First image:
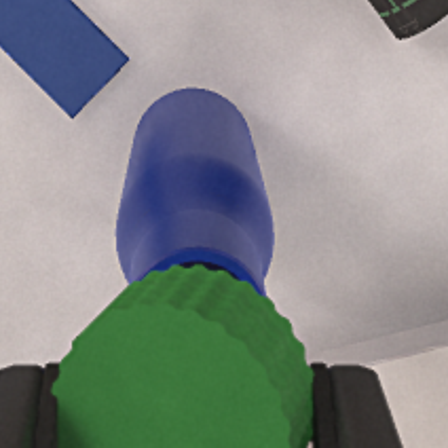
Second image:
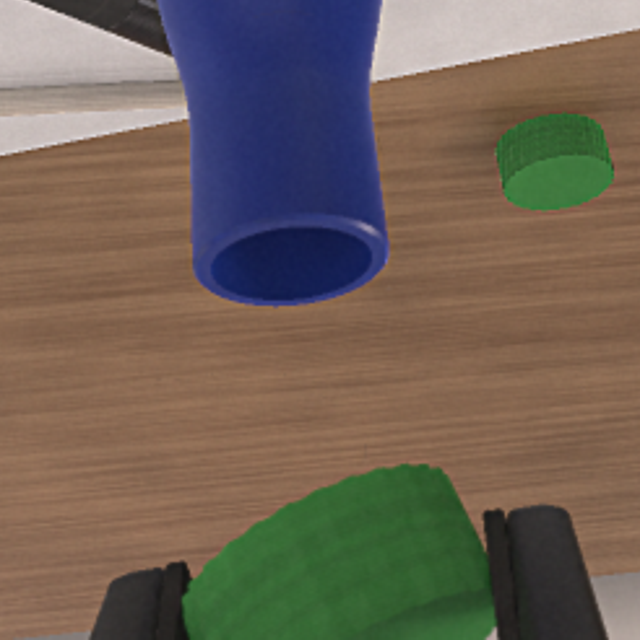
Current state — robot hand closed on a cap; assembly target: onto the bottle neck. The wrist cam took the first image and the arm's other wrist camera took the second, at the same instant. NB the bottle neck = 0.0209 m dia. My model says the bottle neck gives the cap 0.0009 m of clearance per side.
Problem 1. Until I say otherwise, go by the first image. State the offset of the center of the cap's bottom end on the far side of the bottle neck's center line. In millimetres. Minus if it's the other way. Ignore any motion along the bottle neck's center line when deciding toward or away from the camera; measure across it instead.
-3.7
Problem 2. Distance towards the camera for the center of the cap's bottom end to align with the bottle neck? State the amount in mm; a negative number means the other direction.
-3.7
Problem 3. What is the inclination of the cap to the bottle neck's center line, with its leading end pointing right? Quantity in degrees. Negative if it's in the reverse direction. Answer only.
19
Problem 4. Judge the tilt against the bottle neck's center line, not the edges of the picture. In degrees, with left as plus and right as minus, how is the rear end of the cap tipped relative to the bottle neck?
+19°
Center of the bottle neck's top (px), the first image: (197, 322)
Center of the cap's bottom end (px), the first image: (200, 384)
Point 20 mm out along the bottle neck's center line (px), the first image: (199, 389)
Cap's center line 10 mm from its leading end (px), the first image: (172, 427)
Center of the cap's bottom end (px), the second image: (320, 547)
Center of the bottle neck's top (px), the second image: (291, 265)
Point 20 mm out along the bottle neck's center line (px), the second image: (306, 460)
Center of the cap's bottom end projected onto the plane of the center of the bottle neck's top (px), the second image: (298, 279)
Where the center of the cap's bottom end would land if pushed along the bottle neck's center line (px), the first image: (198, 296)
